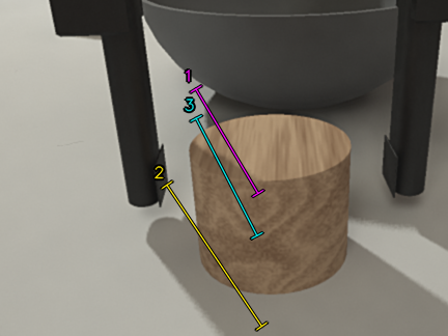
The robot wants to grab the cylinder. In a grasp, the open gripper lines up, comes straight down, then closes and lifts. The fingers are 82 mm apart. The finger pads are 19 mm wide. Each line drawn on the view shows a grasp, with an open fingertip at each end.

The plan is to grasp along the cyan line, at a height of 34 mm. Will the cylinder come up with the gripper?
Yes.
